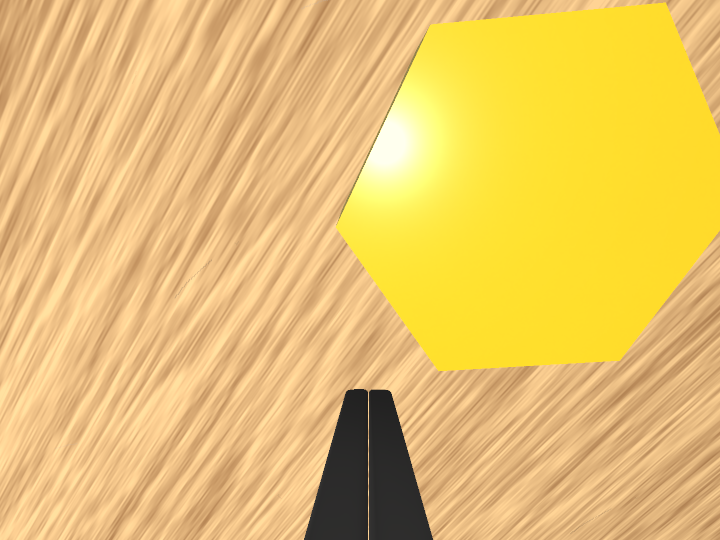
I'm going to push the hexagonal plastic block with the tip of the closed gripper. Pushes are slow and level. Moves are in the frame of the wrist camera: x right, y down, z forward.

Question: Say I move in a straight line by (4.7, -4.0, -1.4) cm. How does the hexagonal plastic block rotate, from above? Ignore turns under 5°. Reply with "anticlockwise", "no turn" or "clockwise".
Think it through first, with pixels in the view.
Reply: The push goes from (368, 397) to (542, 266).
In the view, it goes mostly right.
The center of mass is at (517, 203). Projected to the push's height, it's at (511, 201).
The push's line passes below the center of mass.
Pushing right, below the center of mass, turns it counterclockwise.
Answer: anticlockwise
